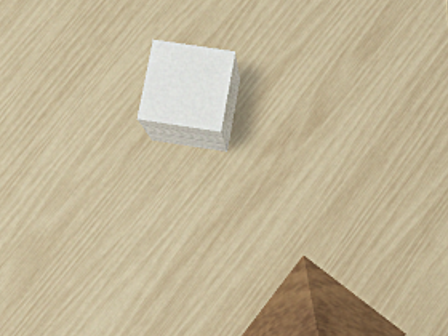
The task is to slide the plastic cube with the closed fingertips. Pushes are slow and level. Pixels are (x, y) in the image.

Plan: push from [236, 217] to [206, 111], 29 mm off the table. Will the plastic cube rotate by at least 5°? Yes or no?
Yes
